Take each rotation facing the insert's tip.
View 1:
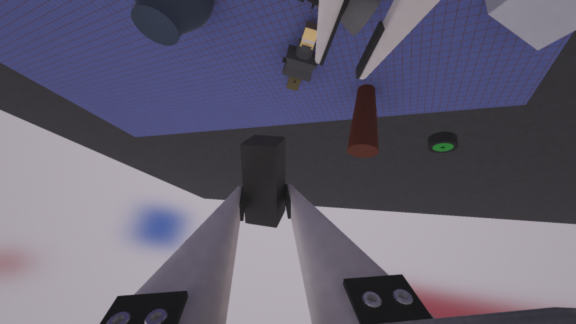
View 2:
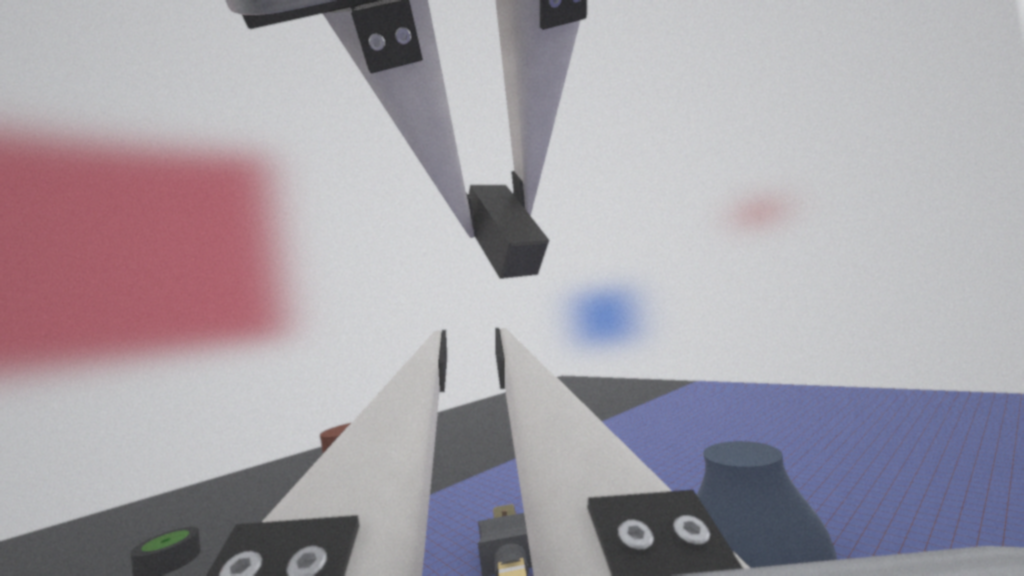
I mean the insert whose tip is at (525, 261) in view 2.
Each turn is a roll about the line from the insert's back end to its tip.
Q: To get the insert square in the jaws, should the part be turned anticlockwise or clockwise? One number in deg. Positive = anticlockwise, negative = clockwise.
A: 20

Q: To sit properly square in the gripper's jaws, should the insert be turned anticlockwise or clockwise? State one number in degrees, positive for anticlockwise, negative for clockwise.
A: 20
